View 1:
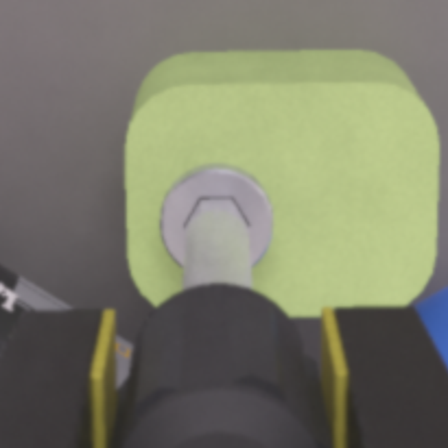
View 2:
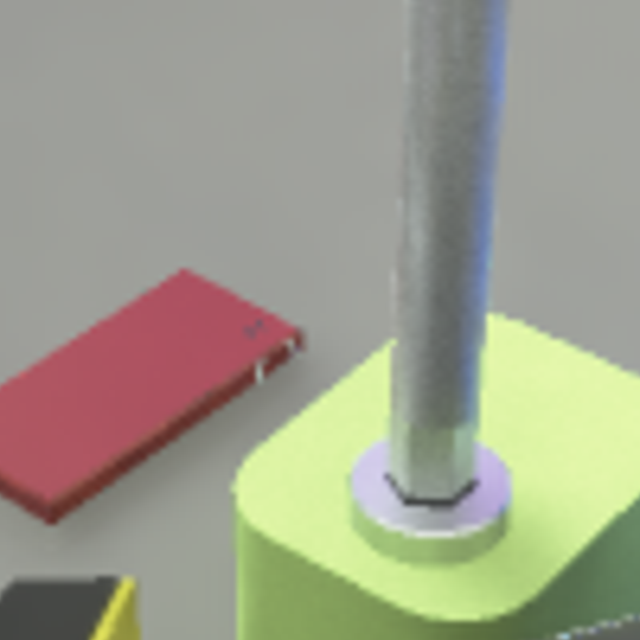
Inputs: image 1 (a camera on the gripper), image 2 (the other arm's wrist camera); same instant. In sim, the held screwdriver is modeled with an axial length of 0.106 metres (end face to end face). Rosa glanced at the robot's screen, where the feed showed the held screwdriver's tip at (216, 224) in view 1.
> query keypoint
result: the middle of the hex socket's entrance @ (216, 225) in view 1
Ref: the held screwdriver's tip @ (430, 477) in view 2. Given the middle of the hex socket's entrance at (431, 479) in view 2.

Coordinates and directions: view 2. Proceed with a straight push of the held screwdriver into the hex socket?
Yes. It's lined up and straight, so slide it straight in.
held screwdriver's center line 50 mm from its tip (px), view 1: (217, 322)
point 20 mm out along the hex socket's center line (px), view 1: (216, 260)
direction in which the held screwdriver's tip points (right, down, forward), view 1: [0.02, -0.31, 0.95]
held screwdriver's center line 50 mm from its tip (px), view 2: (456, 46)
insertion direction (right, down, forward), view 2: [-0.05, 0.71, 0.70]
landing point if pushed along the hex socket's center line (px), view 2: (430, 478)
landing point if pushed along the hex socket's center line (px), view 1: (216, 224)
